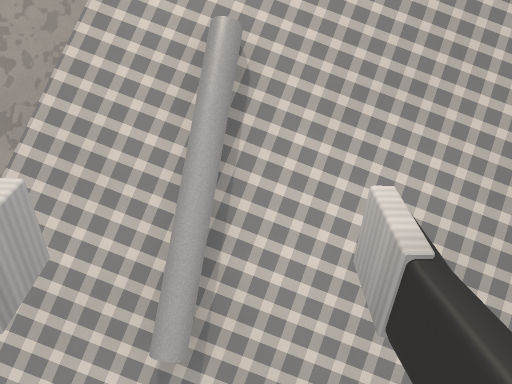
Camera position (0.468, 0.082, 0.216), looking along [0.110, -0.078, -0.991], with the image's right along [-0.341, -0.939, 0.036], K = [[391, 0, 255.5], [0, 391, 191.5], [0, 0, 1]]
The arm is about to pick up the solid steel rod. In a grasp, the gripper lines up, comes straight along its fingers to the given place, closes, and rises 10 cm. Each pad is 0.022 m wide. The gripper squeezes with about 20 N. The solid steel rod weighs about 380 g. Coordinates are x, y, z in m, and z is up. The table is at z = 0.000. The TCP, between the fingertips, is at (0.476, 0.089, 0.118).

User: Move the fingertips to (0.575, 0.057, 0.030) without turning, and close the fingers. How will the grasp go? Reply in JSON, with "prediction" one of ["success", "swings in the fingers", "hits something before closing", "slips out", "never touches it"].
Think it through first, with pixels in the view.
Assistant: Open fingertips: (135, 24) and (294, 29)
Their height above the table: 0.030 m
Way in: clear.
Between the pads: nothing. They close 0.006 m short of it.
Answer: {"prediction": "never touches it"}

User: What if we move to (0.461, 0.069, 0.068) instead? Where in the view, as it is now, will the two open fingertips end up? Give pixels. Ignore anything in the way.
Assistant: (172, 249) and (384, 252)

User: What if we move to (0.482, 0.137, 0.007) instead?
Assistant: (55, 253) and (209, 255)

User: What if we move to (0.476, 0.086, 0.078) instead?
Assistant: (106, 224) and (335, 227)

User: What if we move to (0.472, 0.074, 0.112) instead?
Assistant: (113, 218) and (413, 223)

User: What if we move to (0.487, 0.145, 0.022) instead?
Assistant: (20, 250) and (187, 253)

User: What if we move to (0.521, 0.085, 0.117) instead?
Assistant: (10, 55) and (314, 64)
